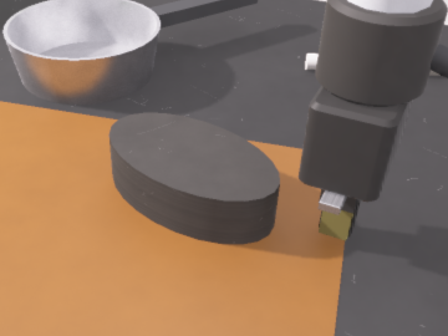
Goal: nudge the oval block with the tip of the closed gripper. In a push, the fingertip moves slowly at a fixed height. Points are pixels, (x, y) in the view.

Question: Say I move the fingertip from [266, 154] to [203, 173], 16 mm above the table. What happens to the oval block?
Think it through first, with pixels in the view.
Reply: In the view, it goes mostly left.
The center of mass is at [190, 174].
The push's line passes through the center of mass.
Pushing left, through the center of mass, slides it with almost no turn.
Answer: It slides along with almost no turn.
